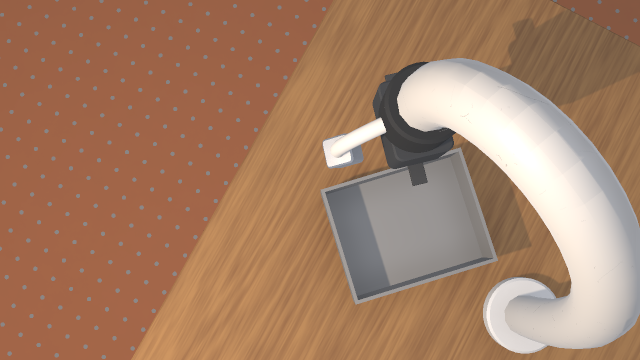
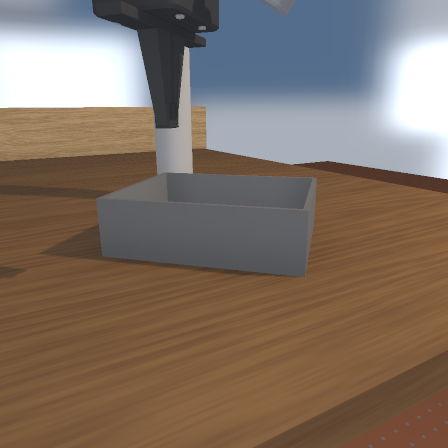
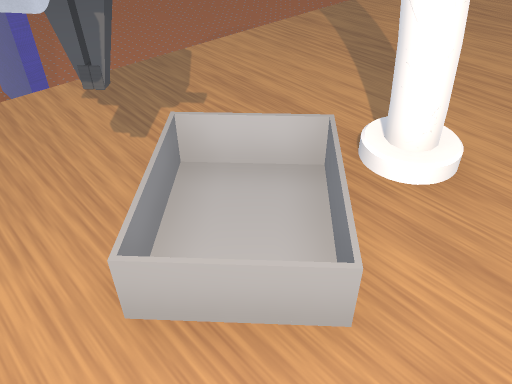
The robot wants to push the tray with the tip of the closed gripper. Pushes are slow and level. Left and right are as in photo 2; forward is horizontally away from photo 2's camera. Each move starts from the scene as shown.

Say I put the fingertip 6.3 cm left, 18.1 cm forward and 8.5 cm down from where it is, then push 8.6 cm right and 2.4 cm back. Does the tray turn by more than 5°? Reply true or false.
true

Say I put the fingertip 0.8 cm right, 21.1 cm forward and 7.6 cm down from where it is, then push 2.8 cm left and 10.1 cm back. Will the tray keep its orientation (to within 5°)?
No

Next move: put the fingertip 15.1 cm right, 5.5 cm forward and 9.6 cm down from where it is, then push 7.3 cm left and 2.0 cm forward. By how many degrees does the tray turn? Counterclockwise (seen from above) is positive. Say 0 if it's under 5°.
0

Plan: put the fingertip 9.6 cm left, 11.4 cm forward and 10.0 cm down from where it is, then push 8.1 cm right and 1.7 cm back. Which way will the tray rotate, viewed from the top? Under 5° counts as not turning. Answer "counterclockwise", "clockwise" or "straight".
straight

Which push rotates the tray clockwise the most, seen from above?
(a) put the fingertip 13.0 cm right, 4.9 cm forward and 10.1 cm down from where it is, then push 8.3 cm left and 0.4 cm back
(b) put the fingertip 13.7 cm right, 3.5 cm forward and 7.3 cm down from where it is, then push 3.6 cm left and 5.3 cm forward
(a)

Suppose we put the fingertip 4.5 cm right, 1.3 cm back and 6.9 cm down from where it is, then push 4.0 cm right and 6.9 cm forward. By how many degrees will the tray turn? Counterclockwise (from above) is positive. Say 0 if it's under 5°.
26

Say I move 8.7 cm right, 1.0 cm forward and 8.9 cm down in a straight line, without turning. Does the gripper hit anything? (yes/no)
yes

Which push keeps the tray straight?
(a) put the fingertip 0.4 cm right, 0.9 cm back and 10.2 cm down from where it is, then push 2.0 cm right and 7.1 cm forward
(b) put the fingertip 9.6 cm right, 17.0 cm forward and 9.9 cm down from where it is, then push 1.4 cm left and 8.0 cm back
(a)

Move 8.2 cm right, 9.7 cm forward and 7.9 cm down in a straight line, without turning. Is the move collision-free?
Yes.

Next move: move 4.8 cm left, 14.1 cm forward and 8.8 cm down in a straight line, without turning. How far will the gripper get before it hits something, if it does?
About 14.0 cm

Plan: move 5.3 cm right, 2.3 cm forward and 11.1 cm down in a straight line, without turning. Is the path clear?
No.
